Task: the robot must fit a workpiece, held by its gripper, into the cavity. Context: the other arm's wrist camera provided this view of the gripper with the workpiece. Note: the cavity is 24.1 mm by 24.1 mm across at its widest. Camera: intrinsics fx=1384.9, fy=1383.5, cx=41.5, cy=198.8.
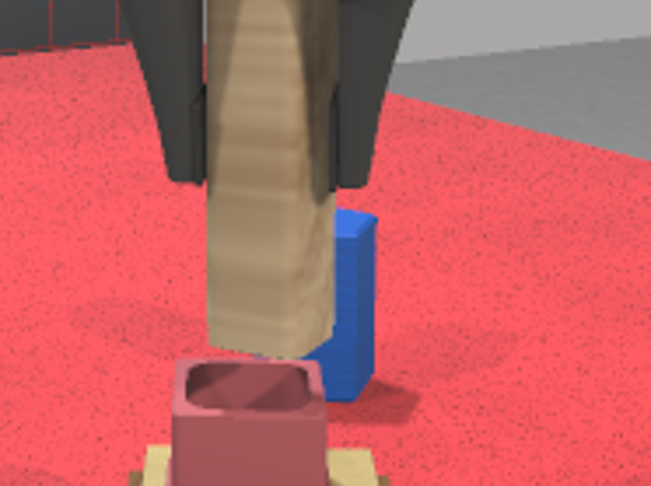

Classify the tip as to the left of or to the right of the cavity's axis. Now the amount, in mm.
right, 4 mm

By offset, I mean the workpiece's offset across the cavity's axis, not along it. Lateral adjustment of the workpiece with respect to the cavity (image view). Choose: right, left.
Left

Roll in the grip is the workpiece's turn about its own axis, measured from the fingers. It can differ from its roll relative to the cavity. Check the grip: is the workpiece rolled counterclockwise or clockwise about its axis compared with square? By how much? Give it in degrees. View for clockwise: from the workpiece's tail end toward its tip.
clockwise, 17.8°

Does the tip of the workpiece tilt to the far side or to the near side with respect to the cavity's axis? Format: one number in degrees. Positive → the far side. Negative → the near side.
-1.5

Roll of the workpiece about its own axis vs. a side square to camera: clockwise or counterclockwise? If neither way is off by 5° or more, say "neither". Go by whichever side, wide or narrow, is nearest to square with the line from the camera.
clockwise

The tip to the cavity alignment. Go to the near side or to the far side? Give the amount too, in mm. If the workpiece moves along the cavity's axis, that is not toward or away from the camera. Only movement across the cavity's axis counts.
far side, 6 mm

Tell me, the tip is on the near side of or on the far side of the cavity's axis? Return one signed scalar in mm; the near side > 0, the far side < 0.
6

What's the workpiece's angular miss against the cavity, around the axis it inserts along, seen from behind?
27.4 degrees clockwise

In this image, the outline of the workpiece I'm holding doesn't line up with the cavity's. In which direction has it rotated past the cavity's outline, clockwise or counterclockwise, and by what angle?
Clockwise, 27.4°.

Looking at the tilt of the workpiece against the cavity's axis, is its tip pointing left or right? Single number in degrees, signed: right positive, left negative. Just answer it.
-0.1

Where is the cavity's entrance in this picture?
(247, 385)

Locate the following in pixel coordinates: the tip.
(270, 339)

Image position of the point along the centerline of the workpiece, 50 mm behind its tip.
(271, 78)

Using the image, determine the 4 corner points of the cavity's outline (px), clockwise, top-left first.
(187, 361), (306, 363), (313, 410), (184, 408)

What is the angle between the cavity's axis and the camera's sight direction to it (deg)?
67.6°

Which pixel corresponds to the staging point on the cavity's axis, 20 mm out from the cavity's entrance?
(247, 288)

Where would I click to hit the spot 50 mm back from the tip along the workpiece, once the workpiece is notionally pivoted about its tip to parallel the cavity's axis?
(271, 79)

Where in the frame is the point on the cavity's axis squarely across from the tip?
(247, 328)

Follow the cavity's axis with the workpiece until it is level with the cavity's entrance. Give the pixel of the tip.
(270, 397)
